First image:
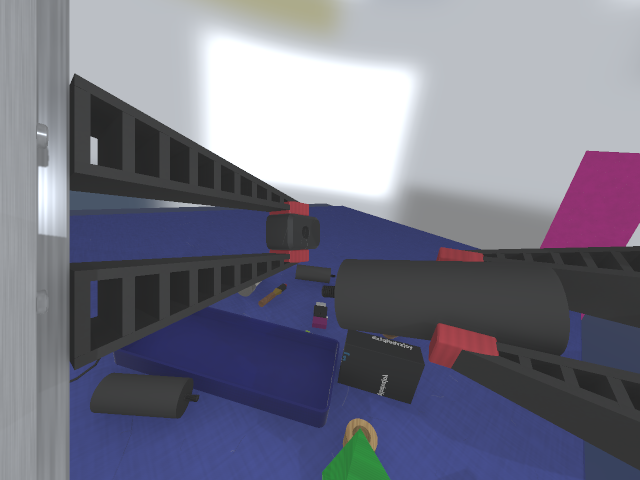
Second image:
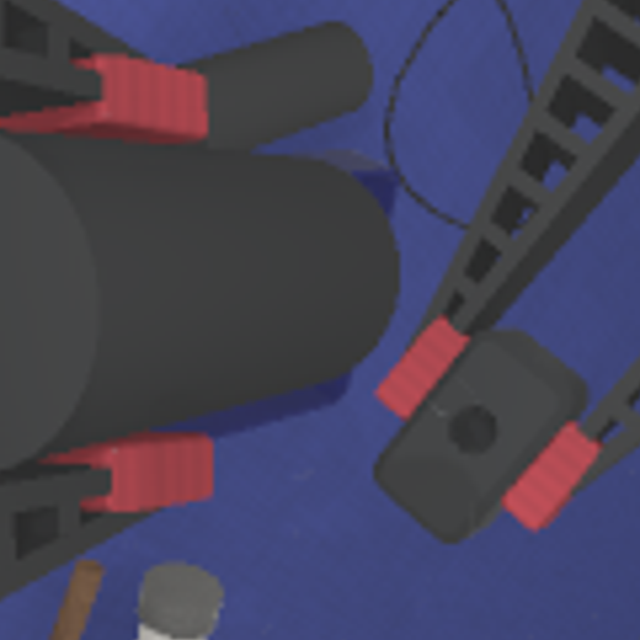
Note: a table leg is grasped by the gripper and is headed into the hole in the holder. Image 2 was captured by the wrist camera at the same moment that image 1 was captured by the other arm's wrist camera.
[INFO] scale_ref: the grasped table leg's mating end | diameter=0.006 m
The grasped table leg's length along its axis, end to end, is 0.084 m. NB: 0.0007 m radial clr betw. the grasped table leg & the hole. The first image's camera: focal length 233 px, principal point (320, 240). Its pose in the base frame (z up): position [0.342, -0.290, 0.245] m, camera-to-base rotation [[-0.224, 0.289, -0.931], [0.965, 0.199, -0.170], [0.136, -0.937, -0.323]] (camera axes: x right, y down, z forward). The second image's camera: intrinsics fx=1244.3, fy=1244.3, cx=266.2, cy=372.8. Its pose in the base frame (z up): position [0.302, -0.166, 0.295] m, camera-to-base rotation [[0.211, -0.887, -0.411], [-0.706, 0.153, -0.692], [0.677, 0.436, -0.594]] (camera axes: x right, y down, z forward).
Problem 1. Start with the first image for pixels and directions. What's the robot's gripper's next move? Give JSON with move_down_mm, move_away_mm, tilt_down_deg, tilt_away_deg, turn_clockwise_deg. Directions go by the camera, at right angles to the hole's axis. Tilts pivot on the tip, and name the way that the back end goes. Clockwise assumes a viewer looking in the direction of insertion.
{"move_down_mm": -30.2, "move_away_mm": 4.9, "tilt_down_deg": 2, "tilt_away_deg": -4, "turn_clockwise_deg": 0}
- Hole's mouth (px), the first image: (305, 232)
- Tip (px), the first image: (323, 291)
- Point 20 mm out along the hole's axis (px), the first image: (338, 231)
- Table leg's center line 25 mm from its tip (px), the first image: (374, 294)
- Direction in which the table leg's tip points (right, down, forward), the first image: [-0.91, 0.02, 0.42]
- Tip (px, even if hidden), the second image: (326, 269)
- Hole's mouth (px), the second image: (473, 429)
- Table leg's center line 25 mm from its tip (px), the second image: (250, 276)
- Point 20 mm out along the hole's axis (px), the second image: (434, 441)
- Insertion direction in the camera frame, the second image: [0.42, -0.04, 0.91]
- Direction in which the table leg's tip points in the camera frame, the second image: [0.44, -0.11, 0.89]
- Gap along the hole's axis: 1.53 cm
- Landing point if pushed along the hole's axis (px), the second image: (361, 273)
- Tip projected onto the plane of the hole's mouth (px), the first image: (298, 288)
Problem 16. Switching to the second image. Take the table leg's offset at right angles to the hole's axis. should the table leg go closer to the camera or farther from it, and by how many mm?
closer to the camera, 16.2 mm
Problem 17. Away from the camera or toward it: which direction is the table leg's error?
Away from the camera.
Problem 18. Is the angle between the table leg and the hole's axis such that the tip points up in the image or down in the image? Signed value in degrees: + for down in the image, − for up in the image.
-3.8
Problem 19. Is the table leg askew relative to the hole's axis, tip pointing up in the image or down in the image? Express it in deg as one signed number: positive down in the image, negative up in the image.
-3.8
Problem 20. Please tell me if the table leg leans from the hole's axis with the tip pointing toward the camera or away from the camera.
Toward
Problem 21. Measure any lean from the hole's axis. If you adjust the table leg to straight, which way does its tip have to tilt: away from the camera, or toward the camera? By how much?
Away from the camera, 1.8 degrees
